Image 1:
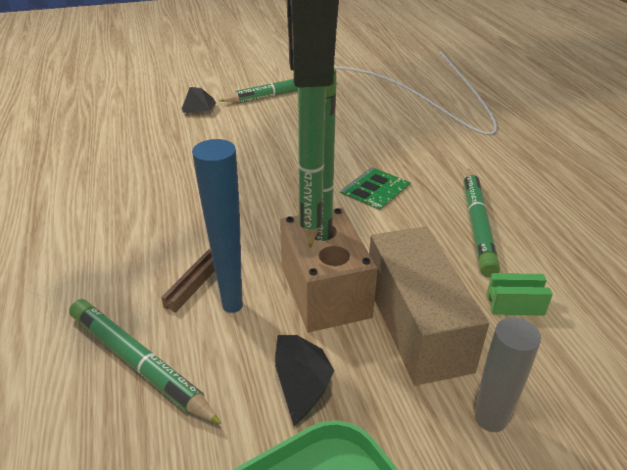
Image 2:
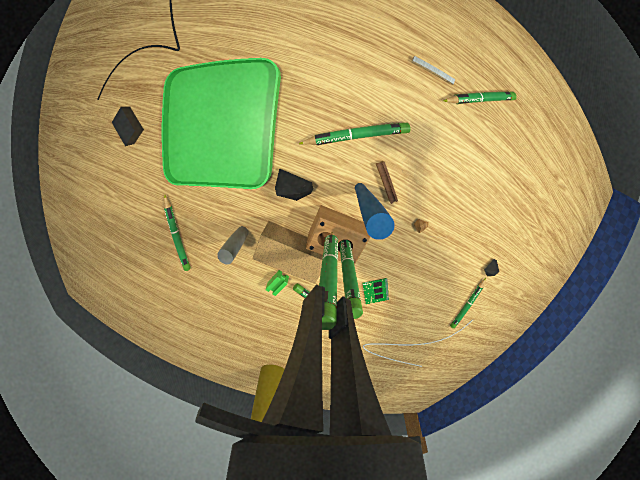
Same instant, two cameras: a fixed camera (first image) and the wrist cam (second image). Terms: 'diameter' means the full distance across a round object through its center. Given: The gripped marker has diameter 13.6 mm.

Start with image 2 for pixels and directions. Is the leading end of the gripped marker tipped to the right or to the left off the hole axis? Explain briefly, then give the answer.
Leading end at (332, 232)
50 mm back along its center line: (330, 254)
If it were straight, that would be at (333, 256)
The difference has a component of 2.9 px to the left
At about 1.08 px/mm, that's 2.9 / 1.08 = 2.7 mm
Its back end leans asin(2.7 / 50) = 3° that way, so its leading end points to the right
Answer: right
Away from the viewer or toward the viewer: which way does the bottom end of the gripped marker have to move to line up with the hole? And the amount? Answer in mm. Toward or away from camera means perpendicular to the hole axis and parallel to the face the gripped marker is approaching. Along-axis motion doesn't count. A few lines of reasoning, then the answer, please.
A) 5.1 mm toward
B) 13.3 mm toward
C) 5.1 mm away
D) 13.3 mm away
Image 2: leading end at (332, 232), hole at (325, 239)
Image 1: leading end at (310, 247), hole at (334, 255)
Let g be the gap along the axis, d the offset away from image 2's camera, and s the offset to the right in image 2
s ≈ 7.7 mm
In image 2 it looks -7.7 mm out along the axis: 0.47 g + 0.88 d - 0.03 s = -7.7
In image 1 it looks 4.5 mm out along the axis: 0.76 g + 0.45 d + 0.47 s = 4.5
Solving: g = 9.0 mm, d = -13.3 mm
Answer: D
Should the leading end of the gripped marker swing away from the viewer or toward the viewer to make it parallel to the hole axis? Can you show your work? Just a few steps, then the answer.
Leading end at (332, 232)
50 mm back along its center line: (330, 254)
If it were straight, that would be at (333, 256)
The difference has a component of 1.6 px toward the viewer
At about 0.91 px/mm, that's 1.6 / 0.91 = 1.8 mm
Its back end leans asin(1.8 / 50) = 2° that way, so its leading end points away from the viewer
Answer: toward
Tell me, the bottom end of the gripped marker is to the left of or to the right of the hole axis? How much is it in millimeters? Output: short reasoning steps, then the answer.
Leading end at (332, 232), hole at (325, 239)
Gap along the axis ≈ 8.9 mm
Pushed straight in, it lands at (331, 229)
Its miss has a component of 6.6 px to the right
Scale that way ≈ 0.85 px/mm
Offset = 6.6 / 0.85 = 7.8 mm
Answer: 7.8 mm right
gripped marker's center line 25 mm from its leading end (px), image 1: (310, 216)
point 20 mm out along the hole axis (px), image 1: (335, 230)
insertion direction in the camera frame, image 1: [0.00, 0.78, 0.62]
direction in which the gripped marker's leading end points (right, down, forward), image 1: [-0.01, 0.74, 0.67]
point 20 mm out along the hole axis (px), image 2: (325, 247)
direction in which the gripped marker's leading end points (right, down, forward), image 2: [0.05, -0.44, 0.90]
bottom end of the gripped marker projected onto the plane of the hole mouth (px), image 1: (310, 258)
